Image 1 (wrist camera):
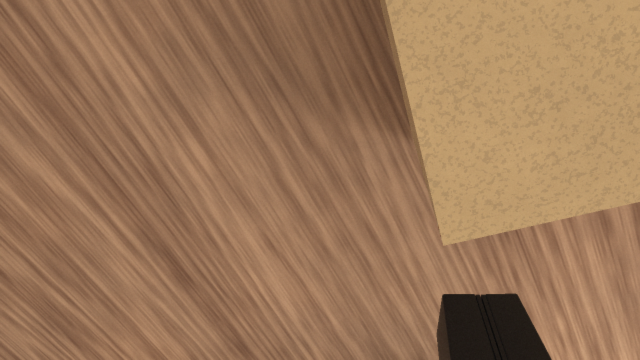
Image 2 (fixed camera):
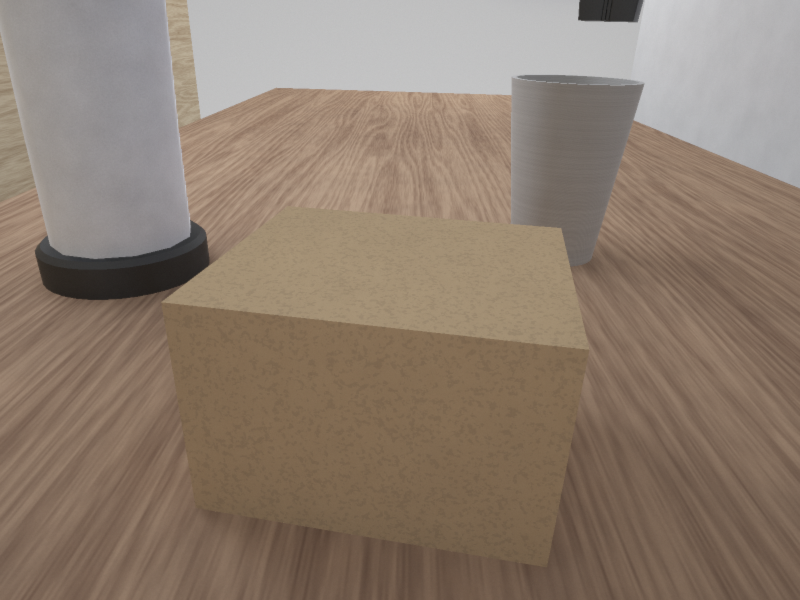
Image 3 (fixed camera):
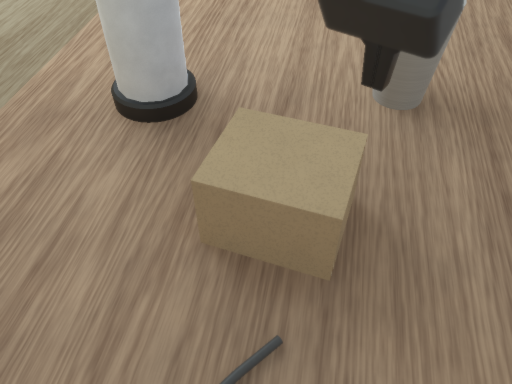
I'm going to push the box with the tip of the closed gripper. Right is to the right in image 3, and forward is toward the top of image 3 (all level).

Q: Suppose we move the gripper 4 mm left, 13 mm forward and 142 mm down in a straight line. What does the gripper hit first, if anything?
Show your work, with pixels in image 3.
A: Path of the gripper's tip: [375, 84] to [334, 224]
Height above the table: 135 mm to -7 mm
After 67 mm, a finger hits the box at [348, 166].
Answer: The box
